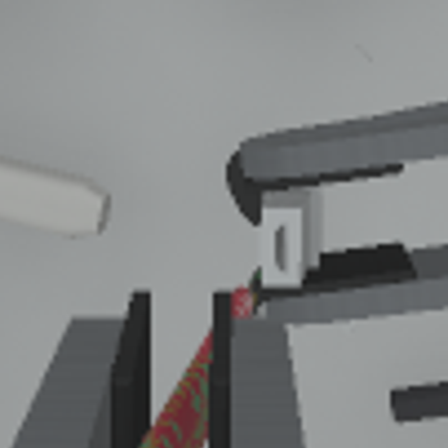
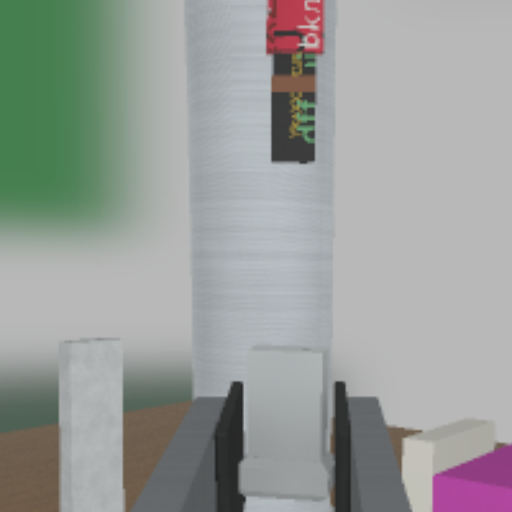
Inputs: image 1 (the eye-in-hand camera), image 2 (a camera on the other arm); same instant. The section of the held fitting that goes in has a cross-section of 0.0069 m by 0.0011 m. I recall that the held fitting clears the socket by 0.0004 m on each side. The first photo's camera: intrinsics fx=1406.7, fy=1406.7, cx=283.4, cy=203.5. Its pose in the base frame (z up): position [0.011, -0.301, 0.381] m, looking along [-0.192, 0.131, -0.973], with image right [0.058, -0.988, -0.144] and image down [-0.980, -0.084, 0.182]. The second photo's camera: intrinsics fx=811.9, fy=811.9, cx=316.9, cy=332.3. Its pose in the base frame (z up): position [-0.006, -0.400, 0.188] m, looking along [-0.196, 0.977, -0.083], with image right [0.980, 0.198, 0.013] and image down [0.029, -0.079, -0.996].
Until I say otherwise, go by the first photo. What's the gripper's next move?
It's lined up and straight, so guide it straight in.
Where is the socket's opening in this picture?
[280, 247]
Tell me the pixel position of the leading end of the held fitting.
[257, 290]
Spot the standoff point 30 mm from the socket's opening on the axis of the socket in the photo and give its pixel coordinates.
[257, 293]
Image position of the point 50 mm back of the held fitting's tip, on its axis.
[193, 409]
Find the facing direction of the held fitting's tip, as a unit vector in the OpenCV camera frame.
[0.10, -0.17, 0.98]
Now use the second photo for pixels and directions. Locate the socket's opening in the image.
[288, 348]
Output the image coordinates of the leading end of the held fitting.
[293, 162]
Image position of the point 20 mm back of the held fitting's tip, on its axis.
[295, 29]
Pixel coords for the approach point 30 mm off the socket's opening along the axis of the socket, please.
[291, 158]
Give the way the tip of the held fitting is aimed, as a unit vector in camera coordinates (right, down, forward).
[-0.02, 0.99, 0.13]
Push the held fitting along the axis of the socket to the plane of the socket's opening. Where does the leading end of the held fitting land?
[290, 348]
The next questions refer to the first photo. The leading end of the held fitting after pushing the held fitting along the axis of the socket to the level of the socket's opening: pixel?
[279, 245]
